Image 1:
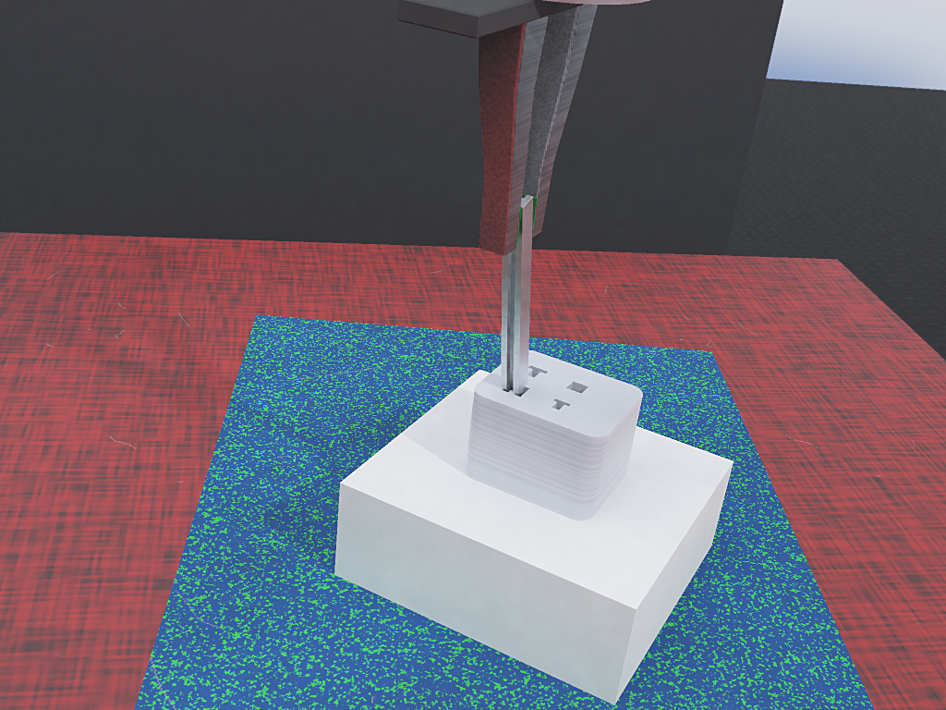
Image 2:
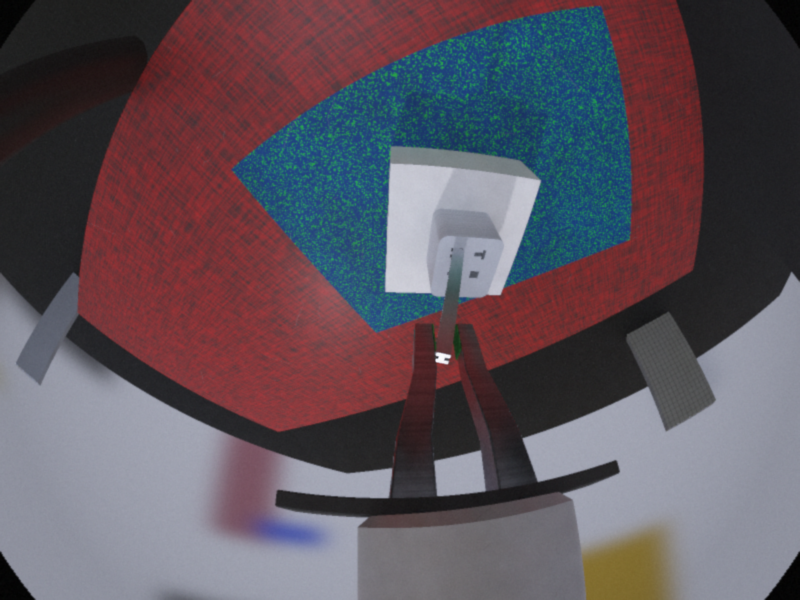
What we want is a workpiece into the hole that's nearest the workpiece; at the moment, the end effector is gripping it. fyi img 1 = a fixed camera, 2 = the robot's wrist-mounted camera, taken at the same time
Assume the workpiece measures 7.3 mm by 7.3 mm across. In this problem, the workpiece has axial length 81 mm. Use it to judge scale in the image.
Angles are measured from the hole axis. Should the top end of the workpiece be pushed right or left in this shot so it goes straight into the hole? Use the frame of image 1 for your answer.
Right.
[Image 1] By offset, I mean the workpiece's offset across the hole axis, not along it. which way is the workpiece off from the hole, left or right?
left
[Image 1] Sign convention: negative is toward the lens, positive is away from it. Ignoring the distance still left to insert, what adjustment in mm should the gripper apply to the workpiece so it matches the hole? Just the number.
-1.0
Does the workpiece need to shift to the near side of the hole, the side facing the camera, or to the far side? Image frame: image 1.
near
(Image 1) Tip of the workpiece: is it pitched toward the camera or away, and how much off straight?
Away, 14°
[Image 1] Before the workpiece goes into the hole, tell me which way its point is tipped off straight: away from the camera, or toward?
Away
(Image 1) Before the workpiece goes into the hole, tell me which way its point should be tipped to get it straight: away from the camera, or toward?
Toward
